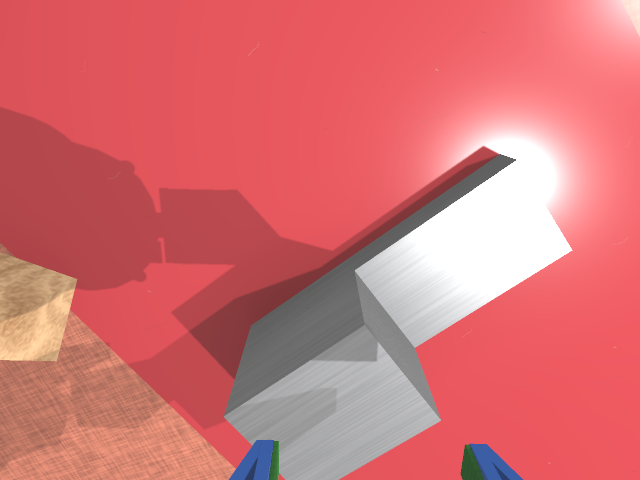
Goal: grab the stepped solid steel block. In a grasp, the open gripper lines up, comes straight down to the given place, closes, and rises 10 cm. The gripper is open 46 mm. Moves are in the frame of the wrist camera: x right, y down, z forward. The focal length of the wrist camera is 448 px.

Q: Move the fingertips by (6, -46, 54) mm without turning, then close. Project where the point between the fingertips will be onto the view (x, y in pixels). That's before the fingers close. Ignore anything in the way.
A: (369, 264)

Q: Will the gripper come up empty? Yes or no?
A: Yes
